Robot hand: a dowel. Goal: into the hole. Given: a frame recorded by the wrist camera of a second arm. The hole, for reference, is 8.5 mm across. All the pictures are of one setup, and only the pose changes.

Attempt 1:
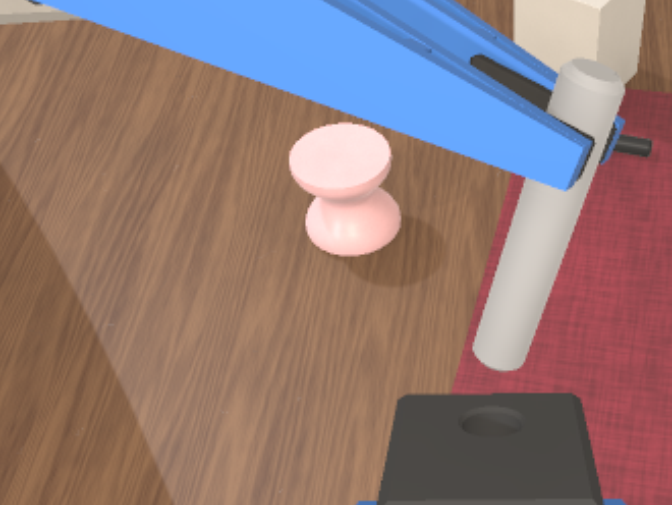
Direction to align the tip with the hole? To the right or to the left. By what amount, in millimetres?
1 mm left
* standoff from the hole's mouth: 11 mm

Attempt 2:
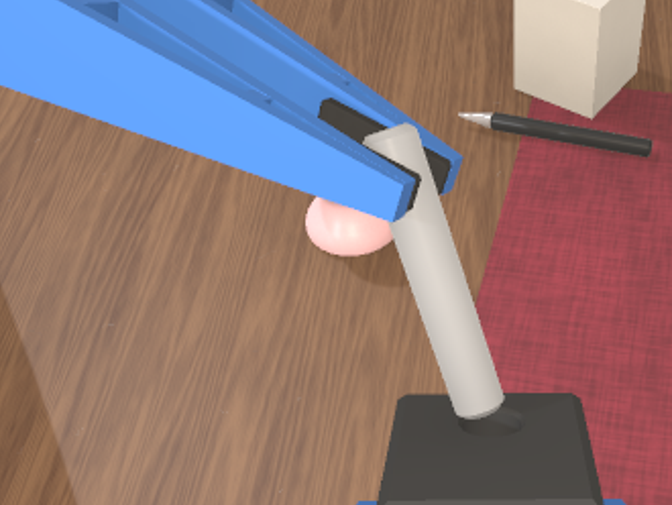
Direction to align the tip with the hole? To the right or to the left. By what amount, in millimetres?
1 mm right
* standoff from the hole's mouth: 2 mm

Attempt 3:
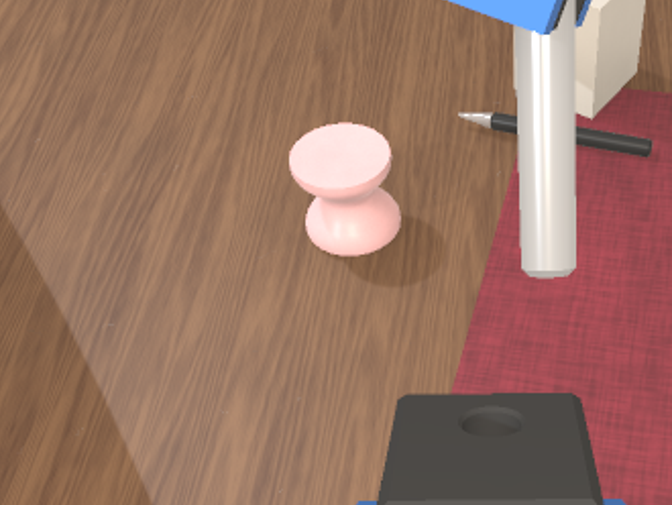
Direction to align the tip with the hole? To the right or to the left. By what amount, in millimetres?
8 mm left
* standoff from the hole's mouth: 21 mm

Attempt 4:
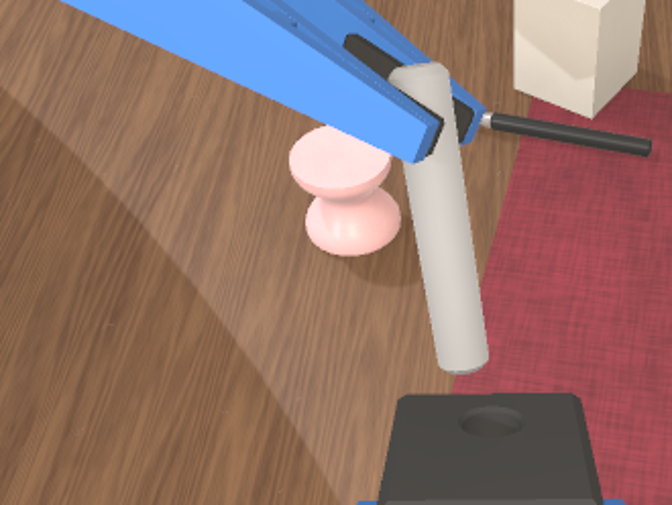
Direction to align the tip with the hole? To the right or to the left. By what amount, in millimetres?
4 mm right
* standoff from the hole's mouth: 8 mm

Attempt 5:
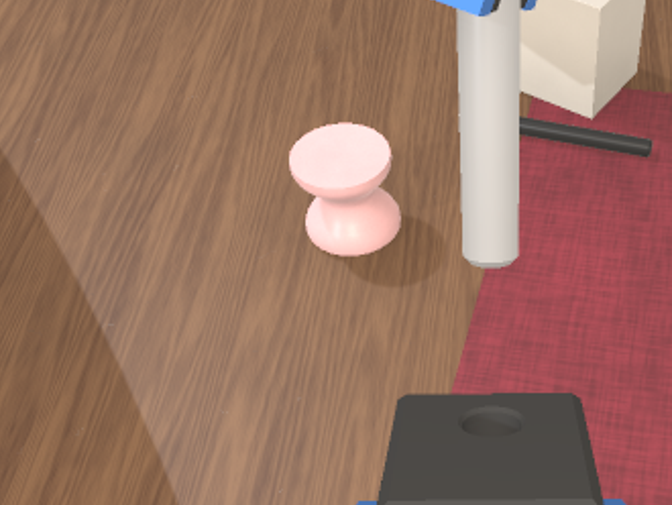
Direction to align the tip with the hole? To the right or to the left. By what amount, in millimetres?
0 mm
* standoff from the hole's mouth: 23 mm

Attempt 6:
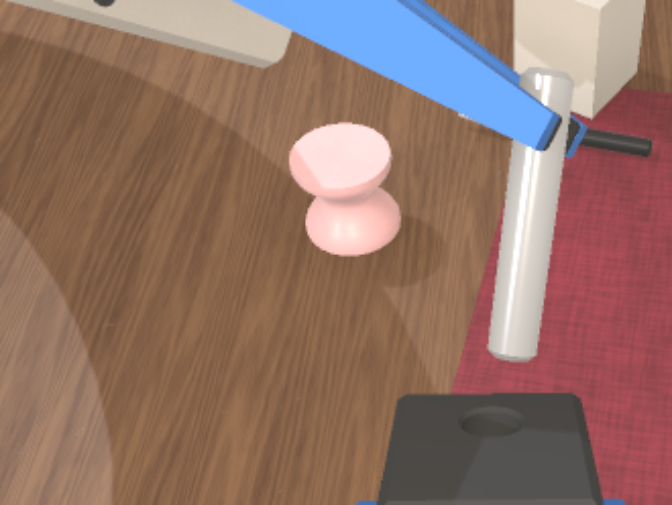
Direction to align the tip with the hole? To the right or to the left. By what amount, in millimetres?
3 mm left
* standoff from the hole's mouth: 7 mm

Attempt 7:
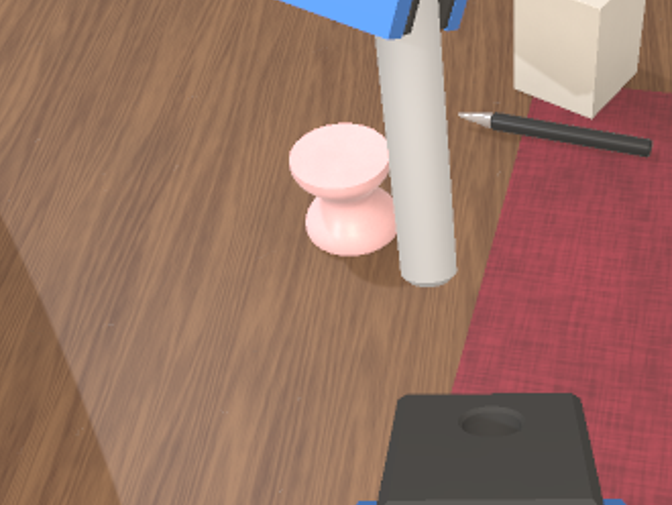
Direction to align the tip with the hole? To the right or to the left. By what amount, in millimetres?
8 mm right
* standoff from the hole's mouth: 21 mm

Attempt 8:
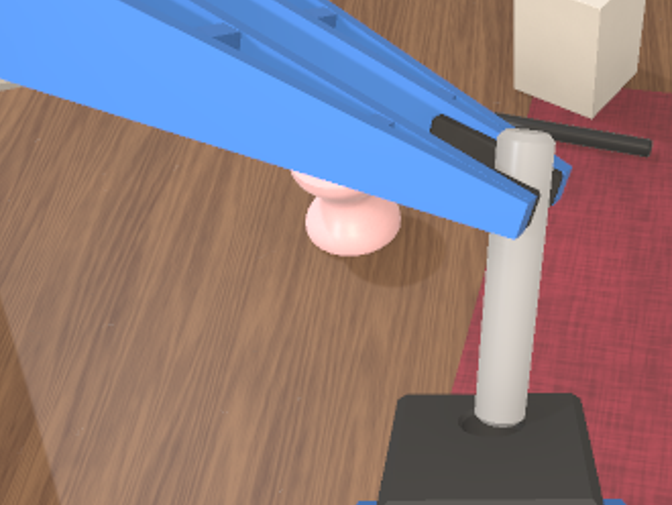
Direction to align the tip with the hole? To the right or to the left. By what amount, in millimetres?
1 mm left
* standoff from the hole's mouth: 1 mm
